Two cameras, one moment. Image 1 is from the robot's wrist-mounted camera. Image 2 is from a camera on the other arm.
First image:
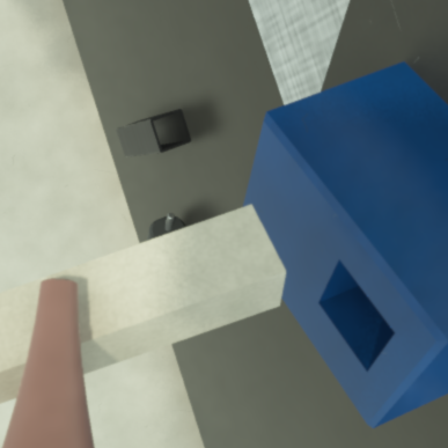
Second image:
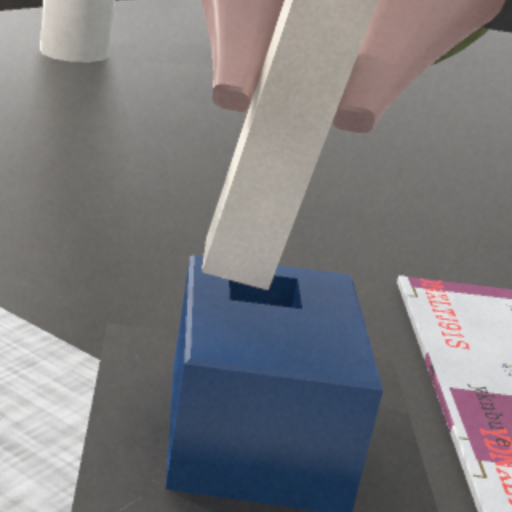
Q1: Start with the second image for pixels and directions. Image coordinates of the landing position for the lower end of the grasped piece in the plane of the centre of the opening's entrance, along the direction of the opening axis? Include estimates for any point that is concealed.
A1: (228, 311)

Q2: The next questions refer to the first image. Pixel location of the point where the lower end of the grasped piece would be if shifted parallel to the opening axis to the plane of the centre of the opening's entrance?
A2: (321, 233)

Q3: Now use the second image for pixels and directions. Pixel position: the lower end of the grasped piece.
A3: (236, 263)

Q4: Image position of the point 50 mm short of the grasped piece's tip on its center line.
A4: (321, 22)

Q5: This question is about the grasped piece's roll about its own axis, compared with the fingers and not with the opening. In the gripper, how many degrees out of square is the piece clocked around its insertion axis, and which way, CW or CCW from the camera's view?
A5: 11° CCW

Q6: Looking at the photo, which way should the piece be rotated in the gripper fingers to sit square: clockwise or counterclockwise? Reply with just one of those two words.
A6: clockwise

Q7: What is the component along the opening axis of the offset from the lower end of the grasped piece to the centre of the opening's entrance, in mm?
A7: 10.7 mm

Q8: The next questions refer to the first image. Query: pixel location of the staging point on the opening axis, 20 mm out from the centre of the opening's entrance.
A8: (248, 361)

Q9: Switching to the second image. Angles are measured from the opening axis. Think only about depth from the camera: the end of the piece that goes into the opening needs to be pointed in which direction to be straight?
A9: Toward the camera

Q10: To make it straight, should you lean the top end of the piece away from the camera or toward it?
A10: away

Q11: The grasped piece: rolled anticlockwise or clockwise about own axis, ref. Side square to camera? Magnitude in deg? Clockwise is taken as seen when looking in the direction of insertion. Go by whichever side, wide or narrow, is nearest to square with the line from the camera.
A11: anticlockwise, 7°

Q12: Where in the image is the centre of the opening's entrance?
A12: (264, 288)

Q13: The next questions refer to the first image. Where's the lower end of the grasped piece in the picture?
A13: (266, 256)

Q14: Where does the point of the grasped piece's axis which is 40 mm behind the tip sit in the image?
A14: (37, 336)

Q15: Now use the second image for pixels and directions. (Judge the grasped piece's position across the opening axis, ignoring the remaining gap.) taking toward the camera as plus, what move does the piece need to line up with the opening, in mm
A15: -13.5 mm

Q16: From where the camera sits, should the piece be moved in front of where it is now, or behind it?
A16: behind

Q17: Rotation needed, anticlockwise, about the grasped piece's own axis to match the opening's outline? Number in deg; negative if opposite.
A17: +2

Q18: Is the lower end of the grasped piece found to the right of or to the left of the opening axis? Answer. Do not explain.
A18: left

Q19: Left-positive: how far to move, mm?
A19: -6.4 mm

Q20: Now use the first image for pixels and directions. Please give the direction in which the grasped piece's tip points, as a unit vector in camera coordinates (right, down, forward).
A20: [0.94, -0.33, -0.01]

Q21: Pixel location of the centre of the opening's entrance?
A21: (353, 316)

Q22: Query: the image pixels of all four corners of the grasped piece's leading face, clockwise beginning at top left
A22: (251, 204), (286, 271), (279, 305), (248, 242)

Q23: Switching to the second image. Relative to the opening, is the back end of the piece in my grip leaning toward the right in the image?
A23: Yes

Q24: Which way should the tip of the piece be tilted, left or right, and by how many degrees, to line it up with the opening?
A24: Right, 9 degrees

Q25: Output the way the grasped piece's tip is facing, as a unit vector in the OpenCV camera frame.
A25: [-0.19, 0.81, 0.56]

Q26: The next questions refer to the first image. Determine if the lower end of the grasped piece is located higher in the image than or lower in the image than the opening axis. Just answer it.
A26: higher

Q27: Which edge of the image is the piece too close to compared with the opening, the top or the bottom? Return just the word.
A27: top

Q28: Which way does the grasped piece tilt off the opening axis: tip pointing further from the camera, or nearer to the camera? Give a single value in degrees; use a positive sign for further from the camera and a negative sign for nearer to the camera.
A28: -10

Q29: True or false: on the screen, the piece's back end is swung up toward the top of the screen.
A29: True

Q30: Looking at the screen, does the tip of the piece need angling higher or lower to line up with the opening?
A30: Higher
